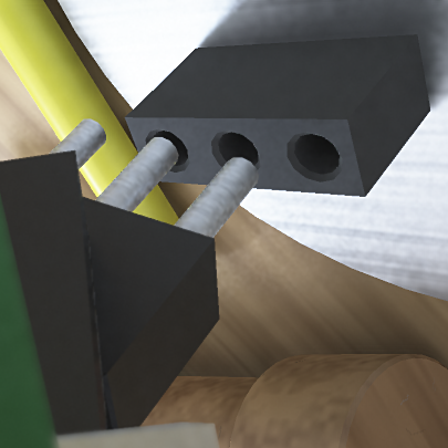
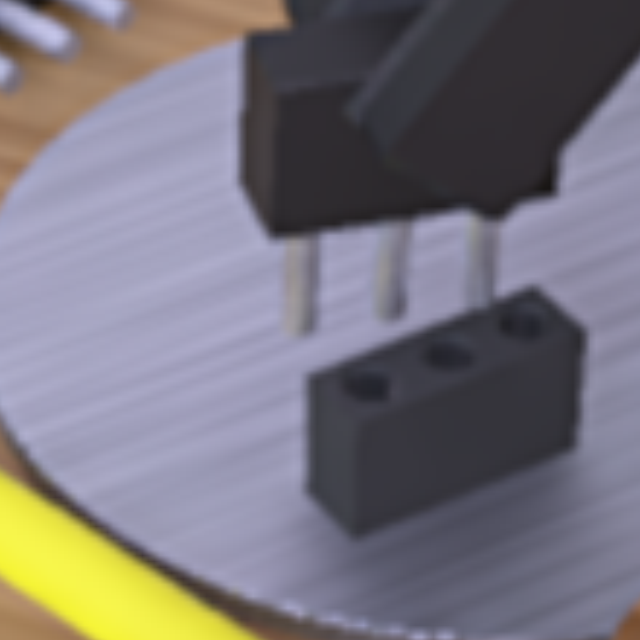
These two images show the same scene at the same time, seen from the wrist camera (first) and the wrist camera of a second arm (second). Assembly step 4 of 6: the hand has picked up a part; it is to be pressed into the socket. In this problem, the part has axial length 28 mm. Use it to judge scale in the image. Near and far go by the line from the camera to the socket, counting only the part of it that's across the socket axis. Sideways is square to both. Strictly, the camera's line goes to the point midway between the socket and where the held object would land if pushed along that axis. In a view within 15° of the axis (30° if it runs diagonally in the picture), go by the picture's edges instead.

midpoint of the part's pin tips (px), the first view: (163, 151)
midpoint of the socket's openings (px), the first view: (235, 154)
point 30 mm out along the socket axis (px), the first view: (38, 373)
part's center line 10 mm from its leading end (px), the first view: (104, 216)
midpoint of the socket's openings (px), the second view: (447, 352)
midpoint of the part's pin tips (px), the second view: (387, 311)
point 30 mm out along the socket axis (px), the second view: (462, 63)
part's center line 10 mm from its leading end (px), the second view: (394, 216)
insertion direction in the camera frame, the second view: [0.07, 0.77, 0.64]
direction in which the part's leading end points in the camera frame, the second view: [0.04, 0.78, 0.63]
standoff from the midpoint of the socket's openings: 4 mm
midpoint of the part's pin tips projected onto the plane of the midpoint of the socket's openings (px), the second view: (385, 350)
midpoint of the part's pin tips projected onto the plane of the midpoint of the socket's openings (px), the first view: (188, 125)

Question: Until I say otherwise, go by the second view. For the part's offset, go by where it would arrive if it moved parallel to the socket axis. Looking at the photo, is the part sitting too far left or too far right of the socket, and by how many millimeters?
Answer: Too far left, 5 mm

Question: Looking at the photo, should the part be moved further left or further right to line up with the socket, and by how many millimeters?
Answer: Further right, 5 mm

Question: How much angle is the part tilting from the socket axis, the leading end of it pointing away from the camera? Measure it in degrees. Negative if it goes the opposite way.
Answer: -1

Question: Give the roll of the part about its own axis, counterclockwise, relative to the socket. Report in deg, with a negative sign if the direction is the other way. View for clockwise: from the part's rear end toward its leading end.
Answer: -15

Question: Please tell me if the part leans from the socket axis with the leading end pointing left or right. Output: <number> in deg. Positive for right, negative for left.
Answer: -2

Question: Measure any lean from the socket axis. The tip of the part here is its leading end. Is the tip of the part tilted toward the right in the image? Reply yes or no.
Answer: no

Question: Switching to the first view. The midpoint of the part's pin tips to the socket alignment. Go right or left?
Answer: right
